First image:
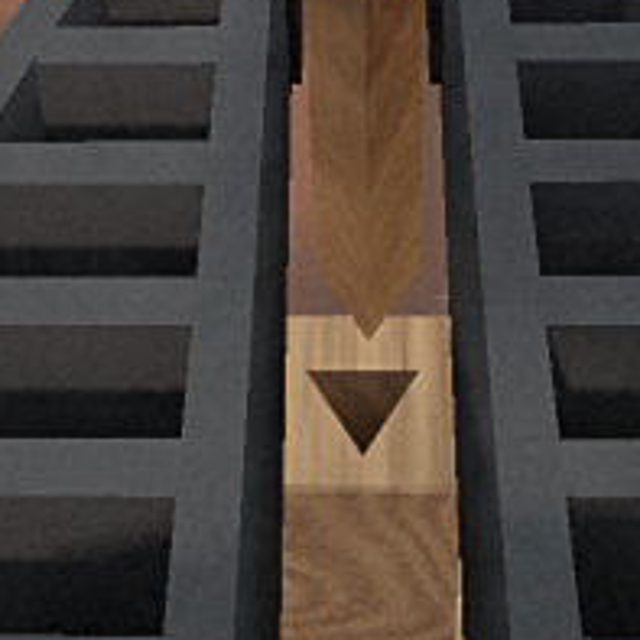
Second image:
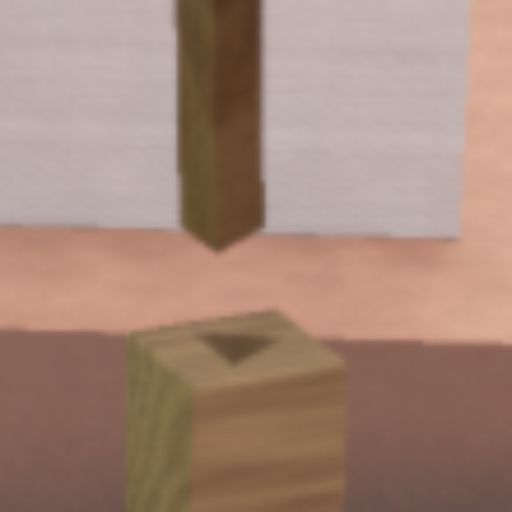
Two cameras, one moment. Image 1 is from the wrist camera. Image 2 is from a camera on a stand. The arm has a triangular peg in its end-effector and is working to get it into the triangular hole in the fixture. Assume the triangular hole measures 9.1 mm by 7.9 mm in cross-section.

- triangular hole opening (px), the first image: (362, 398)
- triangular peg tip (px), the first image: (368, 293)
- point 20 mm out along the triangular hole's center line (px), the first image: (360, 232)
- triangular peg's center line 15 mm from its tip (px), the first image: (366, 155)
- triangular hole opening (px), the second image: (236, 345)
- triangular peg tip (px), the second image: (219, 238)
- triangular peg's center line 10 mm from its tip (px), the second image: (218, 137)
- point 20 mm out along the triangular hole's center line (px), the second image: (240, 144)
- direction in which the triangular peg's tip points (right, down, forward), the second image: [-0.04, 0.89, 0.46]
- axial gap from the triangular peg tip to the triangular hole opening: 10.8 mm
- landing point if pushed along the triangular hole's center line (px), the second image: (218, 345)
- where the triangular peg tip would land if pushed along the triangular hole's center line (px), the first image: (369, 379)
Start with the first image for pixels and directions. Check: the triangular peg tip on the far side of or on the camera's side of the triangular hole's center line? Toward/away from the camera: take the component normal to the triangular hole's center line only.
far side
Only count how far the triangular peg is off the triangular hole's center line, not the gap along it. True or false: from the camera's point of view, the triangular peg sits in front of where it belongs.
False
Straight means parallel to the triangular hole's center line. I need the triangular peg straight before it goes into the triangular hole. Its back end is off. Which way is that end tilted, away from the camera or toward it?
Away from the camera.
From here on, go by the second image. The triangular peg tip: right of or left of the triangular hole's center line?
left
